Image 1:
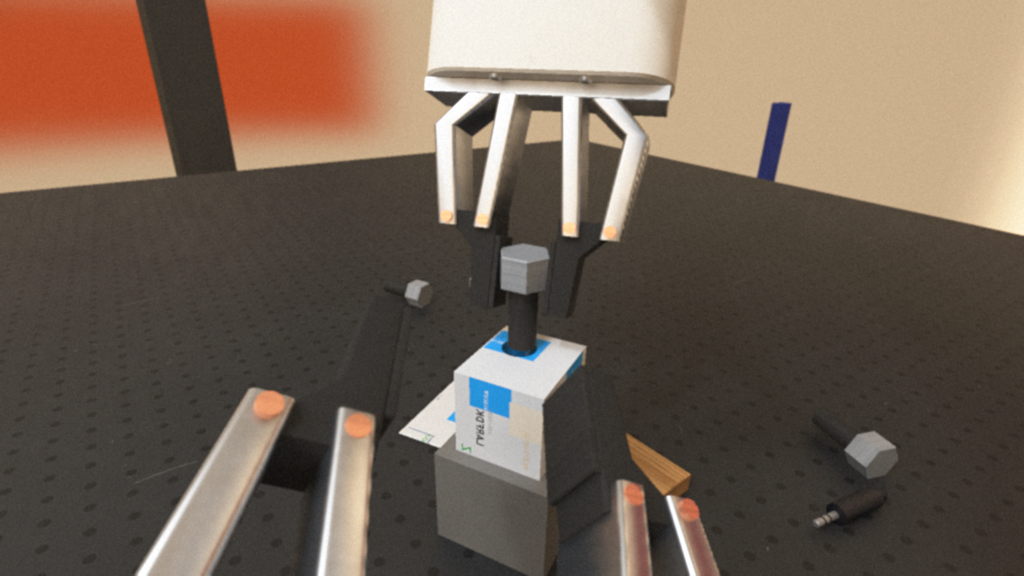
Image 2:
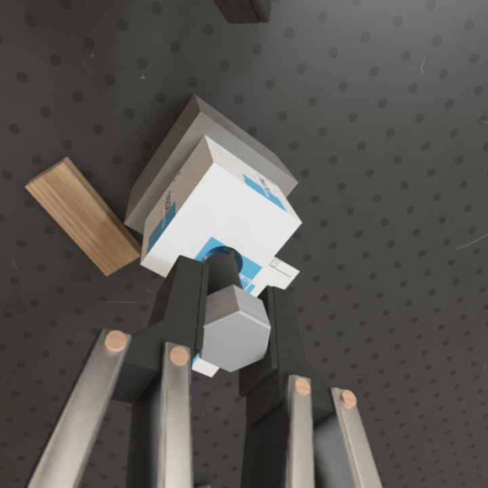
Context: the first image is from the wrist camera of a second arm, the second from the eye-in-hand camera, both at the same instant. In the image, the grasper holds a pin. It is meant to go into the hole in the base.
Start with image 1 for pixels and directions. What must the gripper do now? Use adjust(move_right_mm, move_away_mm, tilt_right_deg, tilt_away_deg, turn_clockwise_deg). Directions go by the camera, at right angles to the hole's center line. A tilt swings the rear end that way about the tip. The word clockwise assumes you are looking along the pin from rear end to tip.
adjust(-1.1, -0.4, 0, 0, 0)
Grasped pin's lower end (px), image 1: (521,343)
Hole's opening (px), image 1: (519,347)
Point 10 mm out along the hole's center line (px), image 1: (519,327)
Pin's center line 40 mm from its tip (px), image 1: (524,254)
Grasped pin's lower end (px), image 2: (219,267)
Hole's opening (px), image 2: (222,264)
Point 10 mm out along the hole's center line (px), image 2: (225,279)
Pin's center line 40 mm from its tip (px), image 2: (234,341)
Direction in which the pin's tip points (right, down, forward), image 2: [-0.15, -0.46, 0.88]
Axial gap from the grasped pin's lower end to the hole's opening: 2 mm
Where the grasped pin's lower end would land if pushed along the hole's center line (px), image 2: (218,265)
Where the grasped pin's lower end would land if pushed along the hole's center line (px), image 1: (521,347)
